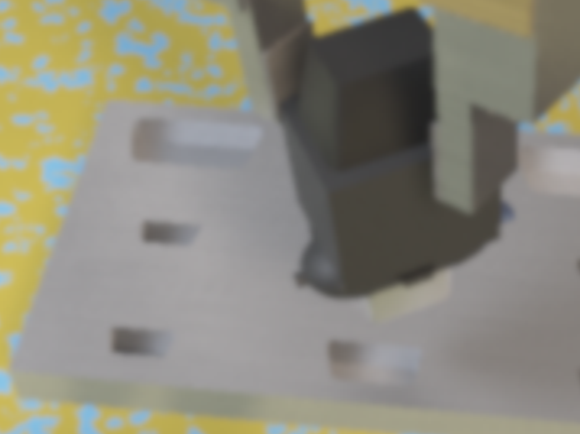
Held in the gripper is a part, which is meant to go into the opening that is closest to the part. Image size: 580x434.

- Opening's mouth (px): [373, 362]
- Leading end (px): [402, 295]
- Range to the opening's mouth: 21.0 cm
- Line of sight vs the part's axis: 42°
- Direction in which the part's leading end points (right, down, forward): [0.15, 0.64, 0.75]
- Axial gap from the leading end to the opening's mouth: 21.2 mm
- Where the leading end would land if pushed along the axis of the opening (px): [393, 355]
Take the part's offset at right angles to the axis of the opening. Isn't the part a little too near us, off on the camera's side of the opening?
No
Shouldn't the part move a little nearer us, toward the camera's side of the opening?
Yes
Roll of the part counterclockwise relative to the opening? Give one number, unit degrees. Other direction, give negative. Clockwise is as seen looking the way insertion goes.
24
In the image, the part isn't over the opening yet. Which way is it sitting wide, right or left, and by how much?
Right, 4.3 mm
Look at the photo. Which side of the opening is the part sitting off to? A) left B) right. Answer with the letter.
B
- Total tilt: 9°
